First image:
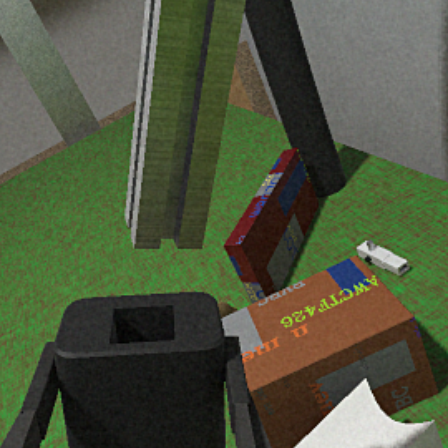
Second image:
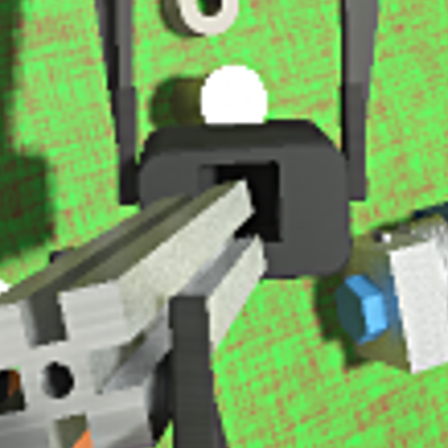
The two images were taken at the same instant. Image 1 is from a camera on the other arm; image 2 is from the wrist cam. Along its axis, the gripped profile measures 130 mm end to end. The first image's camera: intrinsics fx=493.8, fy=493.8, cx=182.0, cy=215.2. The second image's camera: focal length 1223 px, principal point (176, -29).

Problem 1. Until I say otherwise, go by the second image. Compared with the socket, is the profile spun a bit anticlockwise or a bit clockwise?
anticlockwise
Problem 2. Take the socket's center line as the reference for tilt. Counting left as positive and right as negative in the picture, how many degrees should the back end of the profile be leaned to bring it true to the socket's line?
-9.8°
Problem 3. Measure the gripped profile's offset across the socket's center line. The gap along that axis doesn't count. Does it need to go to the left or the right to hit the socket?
right
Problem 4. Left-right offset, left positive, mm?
7.7 mm
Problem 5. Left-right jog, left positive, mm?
-7.7 mm
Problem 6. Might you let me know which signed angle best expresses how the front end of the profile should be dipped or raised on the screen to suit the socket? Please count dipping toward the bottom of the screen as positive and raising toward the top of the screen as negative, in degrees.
-4.2°
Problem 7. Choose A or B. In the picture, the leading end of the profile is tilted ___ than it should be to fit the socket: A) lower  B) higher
A
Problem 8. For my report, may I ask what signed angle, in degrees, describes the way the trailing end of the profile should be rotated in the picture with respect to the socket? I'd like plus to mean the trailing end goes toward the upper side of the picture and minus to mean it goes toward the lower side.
-4.2°
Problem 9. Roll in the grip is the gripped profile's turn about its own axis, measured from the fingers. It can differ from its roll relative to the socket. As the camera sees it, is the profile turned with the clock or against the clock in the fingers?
against
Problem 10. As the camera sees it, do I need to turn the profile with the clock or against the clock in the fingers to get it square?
with
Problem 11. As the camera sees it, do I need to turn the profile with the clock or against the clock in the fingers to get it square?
with
